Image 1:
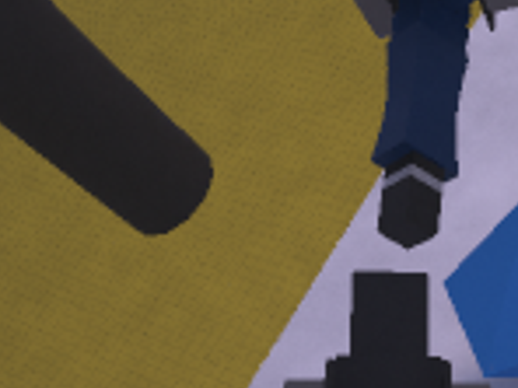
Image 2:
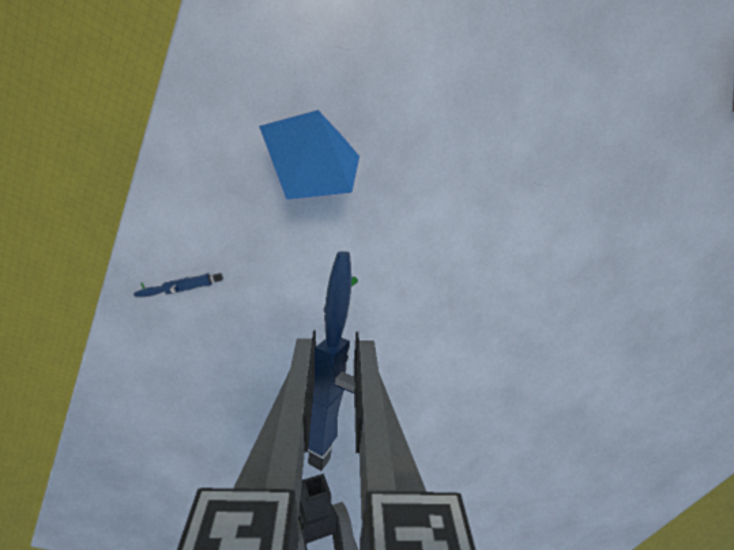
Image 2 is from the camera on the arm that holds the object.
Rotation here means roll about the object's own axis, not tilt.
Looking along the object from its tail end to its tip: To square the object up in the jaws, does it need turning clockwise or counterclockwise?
Counterclockwise
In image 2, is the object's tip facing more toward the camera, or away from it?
Away
